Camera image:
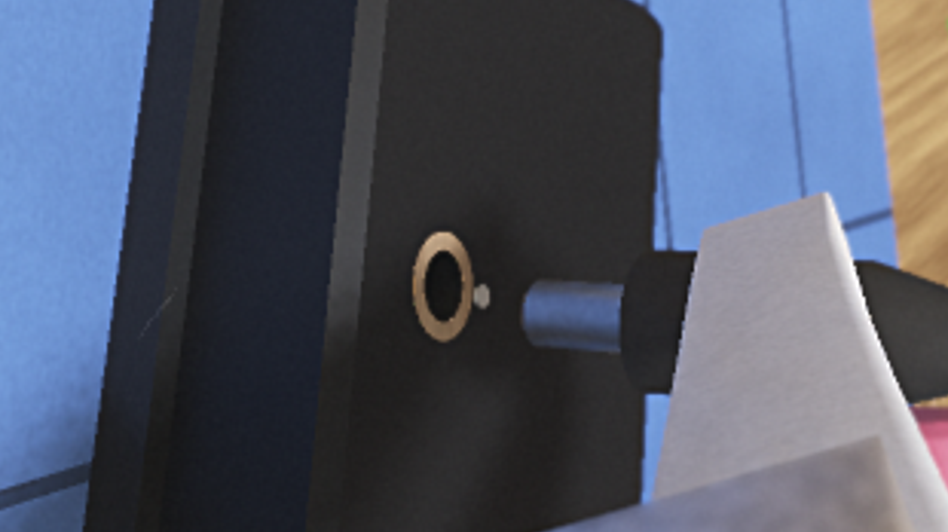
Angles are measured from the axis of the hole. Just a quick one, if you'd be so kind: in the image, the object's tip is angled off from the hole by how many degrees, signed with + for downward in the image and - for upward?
-4°
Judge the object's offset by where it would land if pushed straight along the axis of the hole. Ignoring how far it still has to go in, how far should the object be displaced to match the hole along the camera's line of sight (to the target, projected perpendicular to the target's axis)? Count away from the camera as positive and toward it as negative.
+1.2 mm
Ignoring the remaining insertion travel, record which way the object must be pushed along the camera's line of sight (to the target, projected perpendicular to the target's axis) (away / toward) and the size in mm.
Away, 1.2 mm
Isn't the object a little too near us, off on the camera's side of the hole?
Yes
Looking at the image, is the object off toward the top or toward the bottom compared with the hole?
It's off toward the bottom of the image.
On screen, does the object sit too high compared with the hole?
No
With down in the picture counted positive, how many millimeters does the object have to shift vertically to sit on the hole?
-2.3 mm
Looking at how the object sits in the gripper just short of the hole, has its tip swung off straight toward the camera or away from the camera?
Its tip has swung 3° toward the camera.
